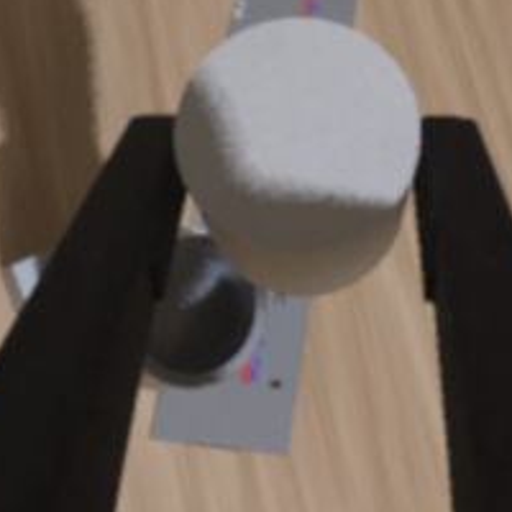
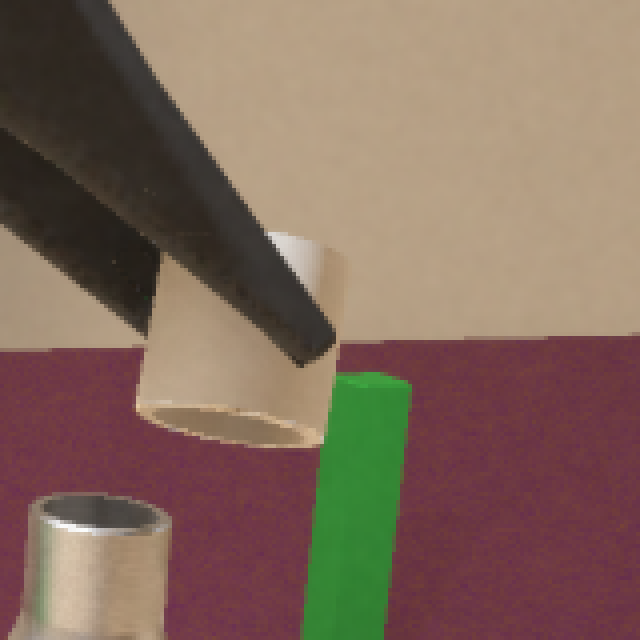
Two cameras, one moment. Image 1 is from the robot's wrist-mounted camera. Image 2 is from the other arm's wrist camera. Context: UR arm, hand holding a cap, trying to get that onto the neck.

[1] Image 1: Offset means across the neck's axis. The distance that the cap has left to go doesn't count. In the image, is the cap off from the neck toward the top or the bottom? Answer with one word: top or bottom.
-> top

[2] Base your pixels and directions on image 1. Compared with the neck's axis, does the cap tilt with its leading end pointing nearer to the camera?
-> No

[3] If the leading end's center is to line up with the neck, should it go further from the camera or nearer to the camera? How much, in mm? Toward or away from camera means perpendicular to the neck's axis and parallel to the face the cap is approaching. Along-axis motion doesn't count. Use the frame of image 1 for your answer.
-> Nearer, 10.4 mm

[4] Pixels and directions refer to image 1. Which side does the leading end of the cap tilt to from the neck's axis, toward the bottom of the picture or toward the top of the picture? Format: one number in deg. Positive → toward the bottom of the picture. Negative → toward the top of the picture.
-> 13

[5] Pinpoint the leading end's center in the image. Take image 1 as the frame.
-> (304, 195)

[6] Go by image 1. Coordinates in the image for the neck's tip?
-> (196, 309)

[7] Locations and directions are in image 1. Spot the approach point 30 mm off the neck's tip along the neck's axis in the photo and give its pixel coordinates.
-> (267, 316)

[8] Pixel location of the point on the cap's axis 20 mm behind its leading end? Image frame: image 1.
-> (298, 138)

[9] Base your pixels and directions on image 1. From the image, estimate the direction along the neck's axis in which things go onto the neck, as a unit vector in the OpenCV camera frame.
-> [-0.35, 0.24, 0.90]

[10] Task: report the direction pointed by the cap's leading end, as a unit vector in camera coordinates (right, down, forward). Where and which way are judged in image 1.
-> [0.01, 0.44, 0.90]

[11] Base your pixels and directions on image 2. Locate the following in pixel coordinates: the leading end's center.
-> (227, 426)

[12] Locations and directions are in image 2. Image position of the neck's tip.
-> (100, 511)

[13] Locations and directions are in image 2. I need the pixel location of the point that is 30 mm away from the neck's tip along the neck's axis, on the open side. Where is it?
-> (118, 291)

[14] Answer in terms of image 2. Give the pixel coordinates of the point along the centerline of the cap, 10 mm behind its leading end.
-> (240, 351)

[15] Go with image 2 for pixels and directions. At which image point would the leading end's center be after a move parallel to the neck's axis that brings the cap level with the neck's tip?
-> (217, 534)

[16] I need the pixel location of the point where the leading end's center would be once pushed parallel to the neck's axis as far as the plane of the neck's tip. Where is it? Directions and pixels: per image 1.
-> (268, 204)
